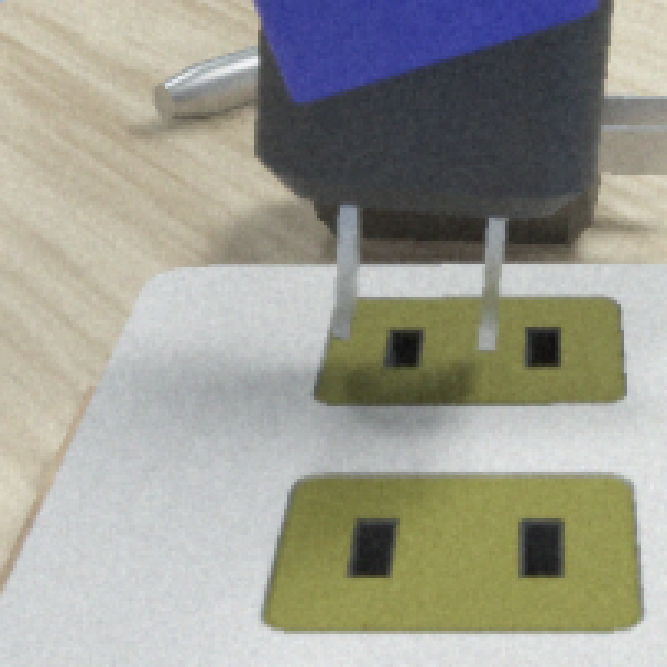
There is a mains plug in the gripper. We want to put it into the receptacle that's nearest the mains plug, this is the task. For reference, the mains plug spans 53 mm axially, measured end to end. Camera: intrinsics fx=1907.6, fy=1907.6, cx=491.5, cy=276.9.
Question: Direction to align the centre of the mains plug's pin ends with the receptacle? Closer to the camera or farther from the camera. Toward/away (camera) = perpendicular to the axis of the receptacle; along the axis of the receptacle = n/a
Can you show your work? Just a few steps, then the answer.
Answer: Bottom at (415, 333), receptacle at (473, 347)
Gap along the axis ≈ 3.3 mm
Pushed straight in, it lands at (417, 366)
Its miss has a component of 16.8 px closer to the camera
Scale that way ≈ 5.02 px/mm
Offset = 16.8 / 5.02 = 3.3 mm
Answer: farther
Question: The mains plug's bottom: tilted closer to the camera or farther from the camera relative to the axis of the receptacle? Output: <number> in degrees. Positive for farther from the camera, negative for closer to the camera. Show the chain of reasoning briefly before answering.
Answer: Bottom at (415, 333)
20 mm back along its center line: (431, 117)
If it were straight, that would be at (407, 121)
The difference has a component of 5.0 px farther from the camera
At about 4.01 px/mm, that's 5.0 / 4.01 = 1.2 mm
Its top leans asin(1.2 / 20) = 3° that way, so its bottom points closer to the camera
Answer: -3
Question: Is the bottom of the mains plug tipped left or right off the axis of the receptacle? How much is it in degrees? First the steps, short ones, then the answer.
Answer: Bottom at (415, 333)
20 mm back along its center line: (431, 117)
If it were straight, that would be at (407, 121)
The difference has a component of 23.9 px right
At about 11.79 px/mm, that's 23.9 / 11.79 = 2.0 mm
Its top leans asin(2.0 / 20) = 6° that way, so its bottom points left
Answer: 6° left
